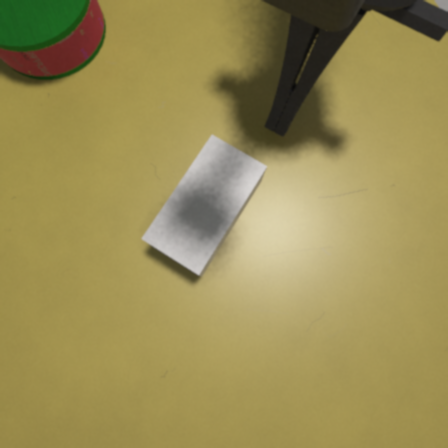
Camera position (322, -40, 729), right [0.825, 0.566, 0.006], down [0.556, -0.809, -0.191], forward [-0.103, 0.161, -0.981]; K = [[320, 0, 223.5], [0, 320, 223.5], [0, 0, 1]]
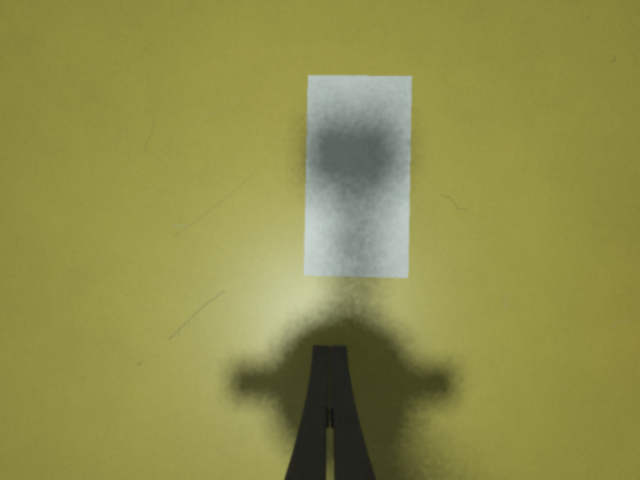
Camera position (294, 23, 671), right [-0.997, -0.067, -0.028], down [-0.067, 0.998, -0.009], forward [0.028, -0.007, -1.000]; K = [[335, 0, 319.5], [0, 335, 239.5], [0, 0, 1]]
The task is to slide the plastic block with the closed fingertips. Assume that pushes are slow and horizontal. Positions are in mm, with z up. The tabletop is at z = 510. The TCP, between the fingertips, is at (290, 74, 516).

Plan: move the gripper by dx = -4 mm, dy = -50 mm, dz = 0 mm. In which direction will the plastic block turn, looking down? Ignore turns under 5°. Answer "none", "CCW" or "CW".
none

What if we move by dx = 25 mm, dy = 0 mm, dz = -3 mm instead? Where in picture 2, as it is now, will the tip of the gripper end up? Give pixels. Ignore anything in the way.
(277, 347)

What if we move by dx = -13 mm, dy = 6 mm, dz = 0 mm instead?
(357, 368)
